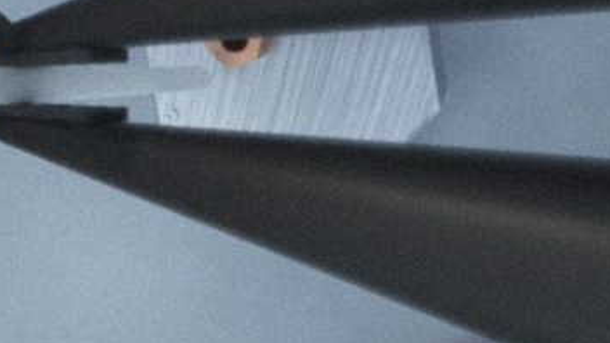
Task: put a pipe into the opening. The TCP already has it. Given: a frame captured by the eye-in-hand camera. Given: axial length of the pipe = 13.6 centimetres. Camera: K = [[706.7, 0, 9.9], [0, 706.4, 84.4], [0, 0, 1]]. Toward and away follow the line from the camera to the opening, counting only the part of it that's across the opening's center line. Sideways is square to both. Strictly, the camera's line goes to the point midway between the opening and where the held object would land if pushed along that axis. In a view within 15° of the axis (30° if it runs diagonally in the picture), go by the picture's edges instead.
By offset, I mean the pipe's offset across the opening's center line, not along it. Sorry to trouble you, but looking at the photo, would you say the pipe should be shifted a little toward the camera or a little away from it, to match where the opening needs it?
toward
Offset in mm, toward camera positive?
-13.2 mm
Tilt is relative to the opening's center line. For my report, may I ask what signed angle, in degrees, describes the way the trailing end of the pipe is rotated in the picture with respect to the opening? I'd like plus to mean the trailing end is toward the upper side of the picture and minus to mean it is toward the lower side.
+10°
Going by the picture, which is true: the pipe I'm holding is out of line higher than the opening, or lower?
lower
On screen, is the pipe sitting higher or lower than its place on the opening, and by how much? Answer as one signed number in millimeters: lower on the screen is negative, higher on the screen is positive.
-5.9 mm
